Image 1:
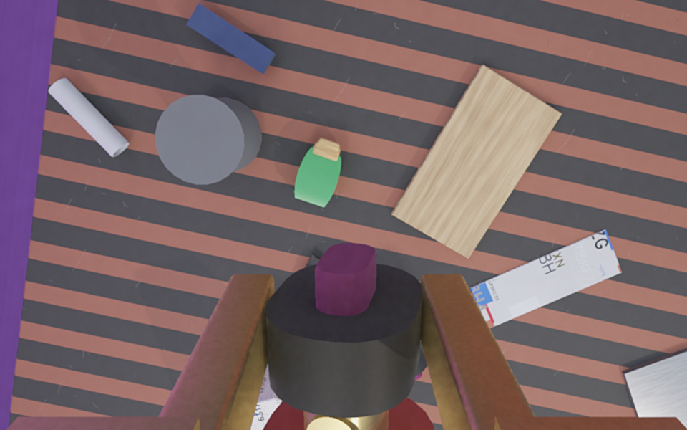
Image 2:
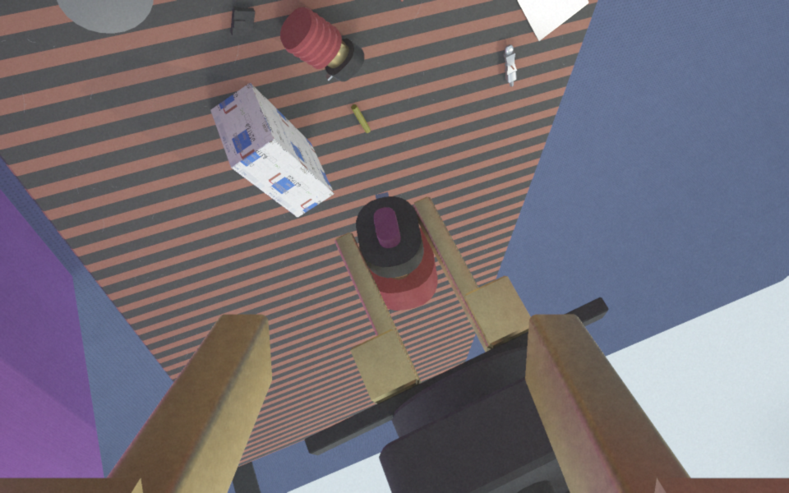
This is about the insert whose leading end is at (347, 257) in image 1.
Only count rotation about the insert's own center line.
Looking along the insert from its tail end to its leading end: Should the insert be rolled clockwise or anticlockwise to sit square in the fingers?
clockwise
